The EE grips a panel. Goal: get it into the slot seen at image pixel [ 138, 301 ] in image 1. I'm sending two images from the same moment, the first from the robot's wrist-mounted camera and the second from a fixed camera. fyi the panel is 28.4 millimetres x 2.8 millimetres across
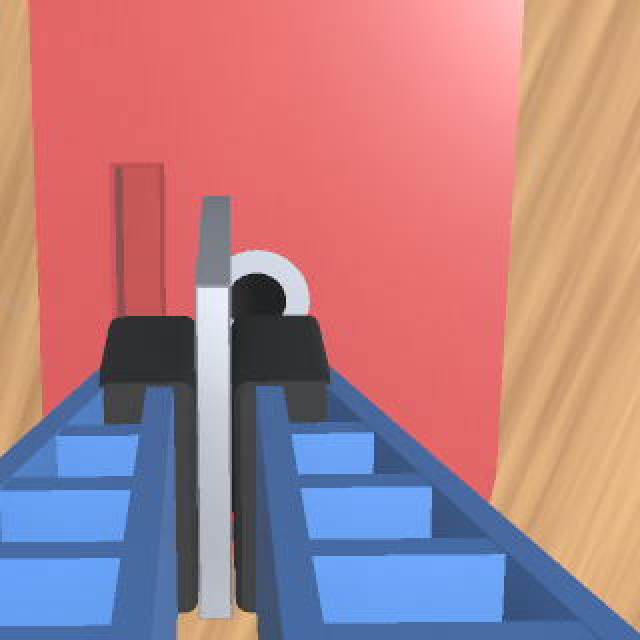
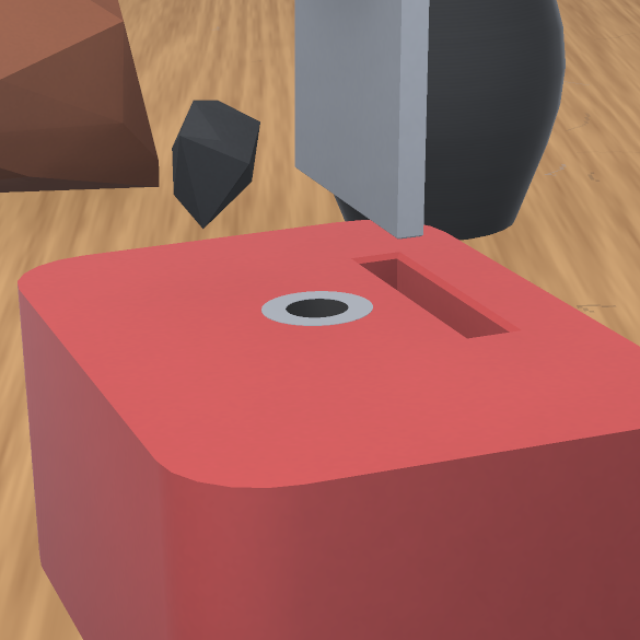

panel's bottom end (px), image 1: [217, 329]
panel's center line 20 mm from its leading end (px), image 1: [216, 389]
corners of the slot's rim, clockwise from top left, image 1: [114, 168], [159, 168], [161, 428], [118, 428]
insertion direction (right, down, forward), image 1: [0.00, -0.28, 0.96]
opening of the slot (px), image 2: [431, 292]
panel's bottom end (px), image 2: [355, 200]
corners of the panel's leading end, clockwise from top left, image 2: [294, 168], [318, 165], [423, 236], [397, 240]
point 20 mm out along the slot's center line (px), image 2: [430, 110]
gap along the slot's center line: 11.4 mm
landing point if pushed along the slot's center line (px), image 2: [356, 304]
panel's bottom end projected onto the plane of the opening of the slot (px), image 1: [217, 297]
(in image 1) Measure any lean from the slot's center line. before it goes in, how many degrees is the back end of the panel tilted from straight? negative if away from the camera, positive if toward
+2.0°
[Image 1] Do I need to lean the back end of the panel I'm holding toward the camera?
No.
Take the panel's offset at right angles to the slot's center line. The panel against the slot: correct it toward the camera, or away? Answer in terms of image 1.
away
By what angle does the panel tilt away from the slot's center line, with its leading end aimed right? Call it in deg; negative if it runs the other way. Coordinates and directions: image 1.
+0.9
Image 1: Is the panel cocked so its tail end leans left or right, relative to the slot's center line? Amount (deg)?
0.9 degrees left
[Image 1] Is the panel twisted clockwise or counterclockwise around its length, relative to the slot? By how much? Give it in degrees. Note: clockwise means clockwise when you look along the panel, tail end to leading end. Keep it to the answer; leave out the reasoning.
0.6 degrees counterclockwise
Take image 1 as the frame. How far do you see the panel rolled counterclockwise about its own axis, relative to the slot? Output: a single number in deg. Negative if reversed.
+0.6
